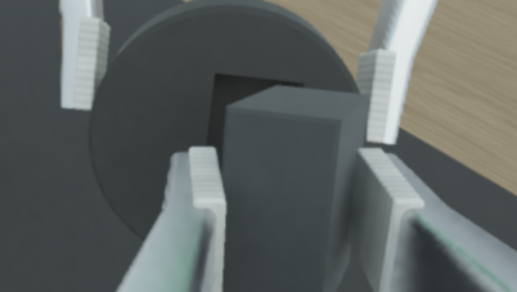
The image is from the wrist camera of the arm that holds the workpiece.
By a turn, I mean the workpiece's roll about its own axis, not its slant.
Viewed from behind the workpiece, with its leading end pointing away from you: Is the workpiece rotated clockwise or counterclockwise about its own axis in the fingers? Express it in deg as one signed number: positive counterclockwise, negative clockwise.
-2.3
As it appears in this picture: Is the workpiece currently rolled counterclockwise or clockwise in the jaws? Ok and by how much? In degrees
Clockwise, 2.3°
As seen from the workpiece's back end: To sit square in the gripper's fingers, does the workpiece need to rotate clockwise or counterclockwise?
Counterclockwise
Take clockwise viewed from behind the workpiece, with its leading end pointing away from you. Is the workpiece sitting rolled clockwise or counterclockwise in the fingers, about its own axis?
Clockwise
